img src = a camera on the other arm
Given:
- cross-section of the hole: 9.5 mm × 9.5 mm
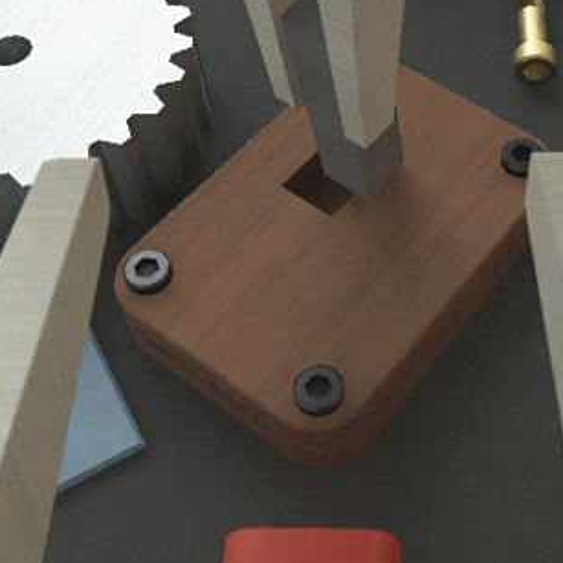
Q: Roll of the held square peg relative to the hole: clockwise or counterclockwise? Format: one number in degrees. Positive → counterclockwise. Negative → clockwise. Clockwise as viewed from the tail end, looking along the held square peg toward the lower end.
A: 0
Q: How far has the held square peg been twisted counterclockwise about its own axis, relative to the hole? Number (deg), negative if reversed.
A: 0
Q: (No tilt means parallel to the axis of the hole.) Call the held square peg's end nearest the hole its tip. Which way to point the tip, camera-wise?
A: Toward the camera.
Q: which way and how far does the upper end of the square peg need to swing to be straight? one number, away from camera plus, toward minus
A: +5°
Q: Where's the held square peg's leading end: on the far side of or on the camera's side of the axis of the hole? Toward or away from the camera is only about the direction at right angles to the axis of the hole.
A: Far side
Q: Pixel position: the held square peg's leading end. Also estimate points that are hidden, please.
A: (364, 167)
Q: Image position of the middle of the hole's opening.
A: (327, 180)
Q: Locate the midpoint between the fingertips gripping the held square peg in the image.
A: (334, 114)
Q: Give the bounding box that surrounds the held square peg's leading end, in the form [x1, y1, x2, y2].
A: [324, 134, 404, 201]
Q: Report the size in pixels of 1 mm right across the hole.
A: 7.0
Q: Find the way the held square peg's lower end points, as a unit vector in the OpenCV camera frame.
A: [0.03, 0.55, 0.84]
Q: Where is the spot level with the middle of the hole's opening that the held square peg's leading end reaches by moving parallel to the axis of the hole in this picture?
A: (364, 170)
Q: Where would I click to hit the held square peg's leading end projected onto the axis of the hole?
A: (327, 177)
